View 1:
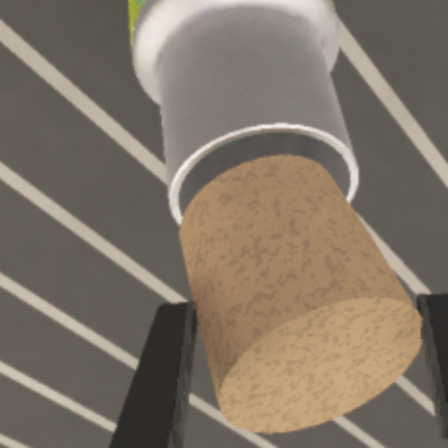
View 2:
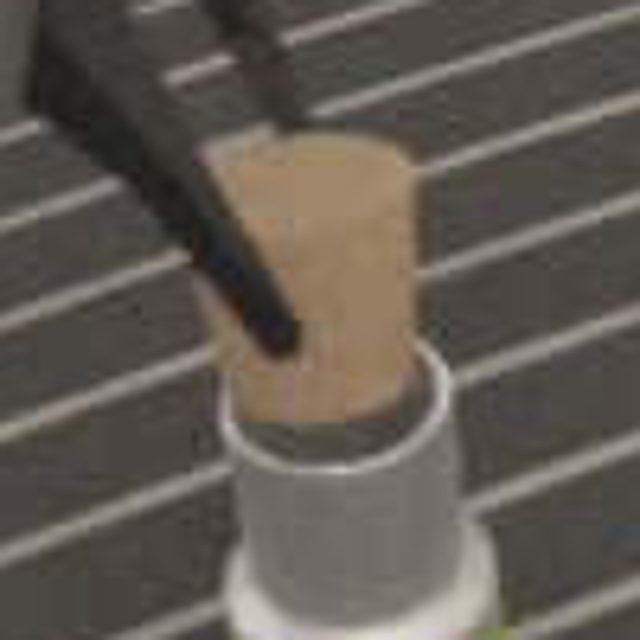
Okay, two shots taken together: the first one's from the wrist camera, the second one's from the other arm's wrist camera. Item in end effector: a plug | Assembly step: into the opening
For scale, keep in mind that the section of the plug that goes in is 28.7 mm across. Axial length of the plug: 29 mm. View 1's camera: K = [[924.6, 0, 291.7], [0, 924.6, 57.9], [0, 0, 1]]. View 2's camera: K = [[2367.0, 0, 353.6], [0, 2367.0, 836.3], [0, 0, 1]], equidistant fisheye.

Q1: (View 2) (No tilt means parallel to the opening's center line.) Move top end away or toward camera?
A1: toward
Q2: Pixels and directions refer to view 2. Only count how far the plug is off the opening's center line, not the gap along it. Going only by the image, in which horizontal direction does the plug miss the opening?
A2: Leftward
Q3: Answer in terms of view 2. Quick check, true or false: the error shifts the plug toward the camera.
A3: True
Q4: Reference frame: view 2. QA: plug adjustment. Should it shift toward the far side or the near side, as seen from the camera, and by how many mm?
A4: Far side, 1.6 mm
